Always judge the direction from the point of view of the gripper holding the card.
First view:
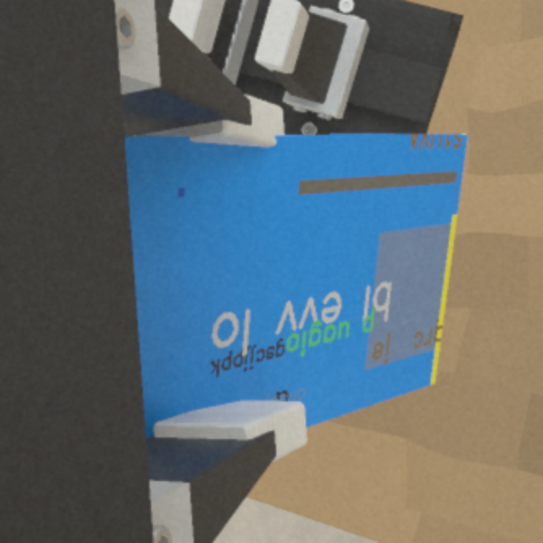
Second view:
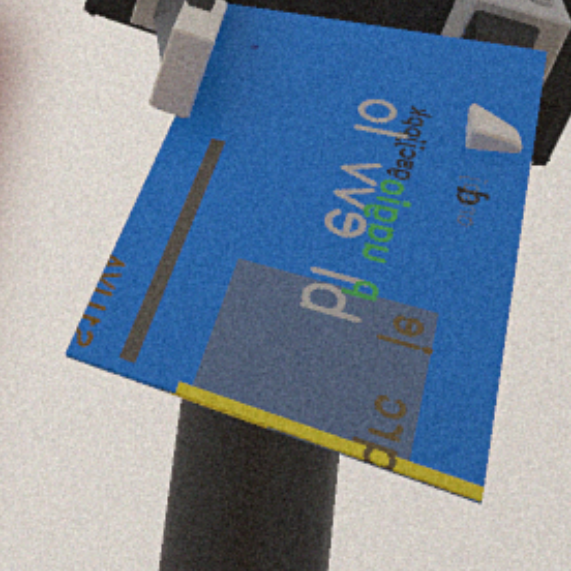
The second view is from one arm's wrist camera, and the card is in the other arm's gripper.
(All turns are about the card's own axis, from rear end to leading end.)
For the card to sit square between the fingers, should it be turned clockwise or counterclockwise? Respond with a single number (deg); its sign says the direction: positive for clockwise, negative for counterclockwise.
-16
